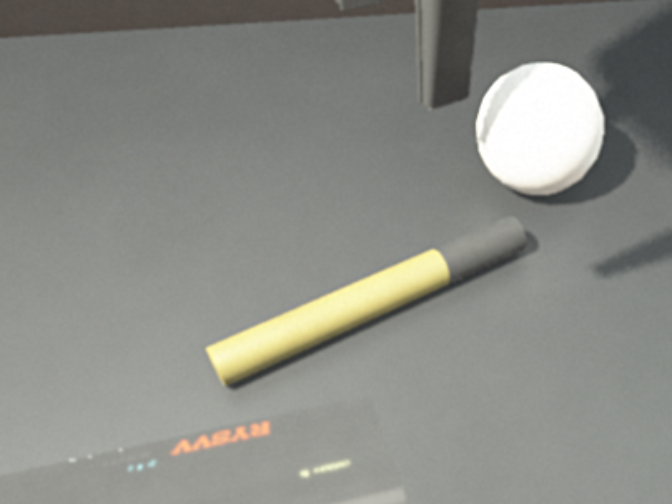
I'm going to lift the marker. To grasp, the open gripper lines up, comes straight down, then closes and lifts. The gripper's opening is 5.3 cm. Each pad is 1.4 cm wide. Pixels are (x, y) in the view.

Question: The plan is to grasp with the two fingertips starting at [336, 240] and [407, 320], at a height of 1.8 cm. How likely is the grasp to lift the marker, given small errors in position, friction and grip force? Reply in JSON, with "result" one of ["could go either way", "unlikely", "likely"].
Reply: {"result": "unlikely"}
